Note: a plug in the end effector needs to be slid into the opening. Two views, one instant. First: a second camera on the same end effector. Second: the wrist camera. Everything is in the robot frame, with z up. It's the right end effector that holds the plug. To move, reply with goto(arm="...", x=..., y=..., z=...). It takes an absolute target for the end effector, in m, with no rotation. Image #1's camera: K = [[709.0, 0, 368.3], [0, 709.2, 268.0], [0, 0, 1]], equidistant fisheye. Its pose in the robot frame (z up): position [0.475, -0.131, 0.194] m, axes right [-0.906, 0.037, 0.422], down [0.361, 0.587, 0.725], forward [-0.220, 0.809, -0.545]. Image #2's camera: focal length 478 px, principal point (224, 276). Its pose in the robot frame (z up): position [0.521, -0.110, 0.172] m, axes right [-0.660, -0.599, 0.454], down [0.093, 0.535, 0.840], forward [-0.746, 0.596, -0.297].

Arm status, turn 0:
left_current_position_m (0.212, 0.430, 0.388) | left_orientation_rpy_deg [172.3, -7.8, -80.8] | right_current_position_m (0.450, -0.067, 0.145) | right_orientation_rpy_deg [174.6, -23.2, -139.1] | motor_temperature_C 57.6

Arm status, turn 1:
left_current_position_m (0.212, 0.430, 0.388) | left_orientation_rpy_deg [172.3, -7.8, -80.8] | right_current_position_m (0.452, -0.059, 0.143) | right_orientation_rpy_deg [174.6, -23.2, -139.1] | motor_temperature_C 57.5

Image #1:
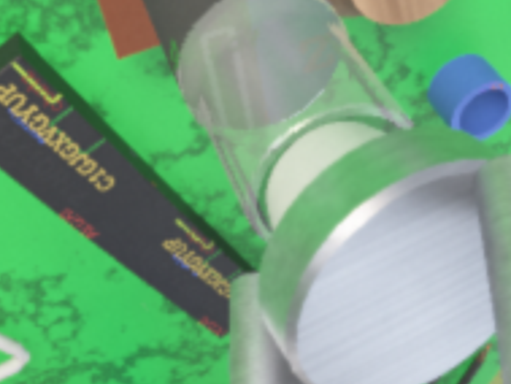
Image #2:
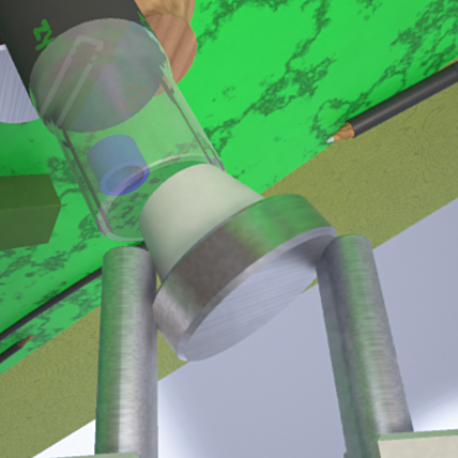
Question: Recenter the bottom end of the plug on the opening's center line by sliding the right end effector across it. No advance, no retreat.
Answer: goto(arm="right", x=0.449, y=-0.052, z=0.143)
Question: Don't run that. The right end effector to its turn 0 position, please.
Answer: goto(arm="right", x=0.450, y=-0.067, z=0.145)
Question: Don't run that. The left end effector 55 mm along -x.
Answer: goto(arm="left", x=0.157, y=0.430, z=0.388)
